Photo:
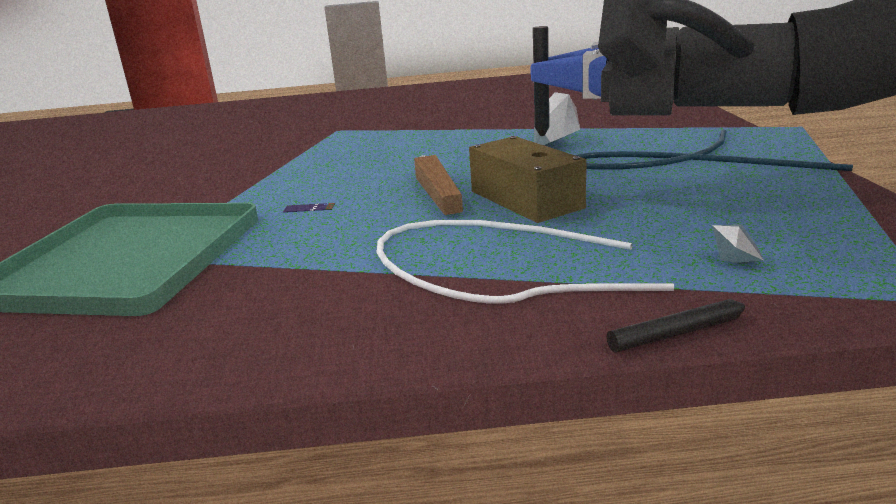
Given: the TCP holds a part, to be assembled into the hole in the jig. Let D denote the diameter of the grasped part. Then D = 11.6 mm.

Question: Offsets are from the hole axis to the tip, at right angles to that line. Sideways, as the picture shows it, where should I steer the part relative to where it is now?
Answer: Further left
